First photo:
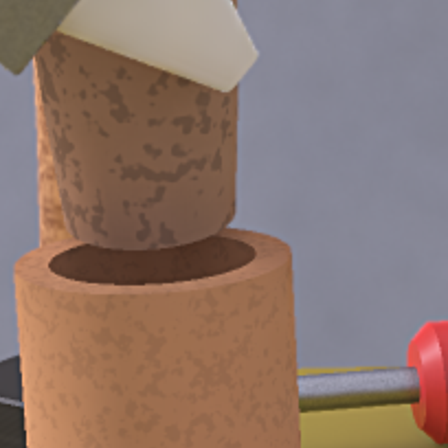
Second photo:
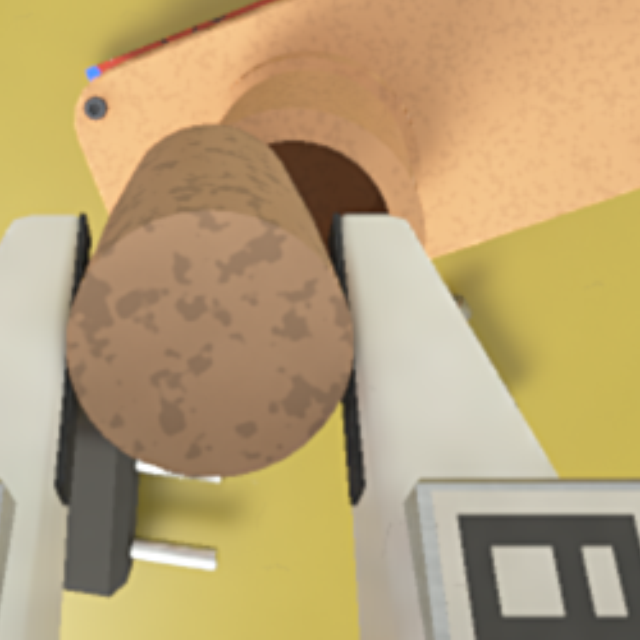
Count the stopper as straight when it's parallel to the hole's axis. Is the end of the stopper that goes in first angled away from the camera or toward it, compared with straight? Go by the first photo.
away

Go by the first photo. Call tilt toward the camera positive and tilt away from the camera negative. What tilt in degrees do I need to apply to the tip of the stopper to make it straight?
+9°

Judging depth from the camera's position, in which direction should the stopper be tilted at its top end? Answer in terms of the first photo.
Away from the camera's position

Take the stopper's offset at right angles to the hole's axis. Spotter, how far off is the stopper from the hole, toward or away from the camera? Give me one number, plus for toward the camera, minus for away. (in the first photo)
-11.1 mm

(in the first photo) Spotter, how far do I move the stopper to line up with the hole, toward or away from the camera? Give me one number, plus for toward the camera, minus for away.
+11.1 mm

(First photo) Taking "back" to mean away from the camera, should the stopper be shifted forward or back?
forward
